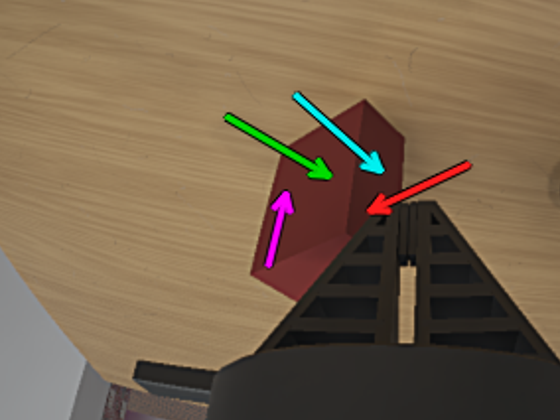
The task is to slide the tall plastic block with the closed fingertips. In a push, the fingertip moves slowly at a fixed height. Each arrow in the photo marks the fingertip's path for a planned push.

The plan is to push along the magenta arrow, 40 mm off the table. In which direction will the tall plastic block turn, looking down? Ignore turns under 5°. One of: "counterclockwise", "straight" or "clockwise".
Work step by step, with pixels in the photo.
The push goes from (268, 264) to (286, 194).
In the photo, it goes mostly up.
The center of mass is at (331, 202). Projected to the push's height, it's at (329, 216).
The push's line passes left of the center of mass.
Pushing up, left of the center of mass, turns it clockwise.
Answer: clockwise
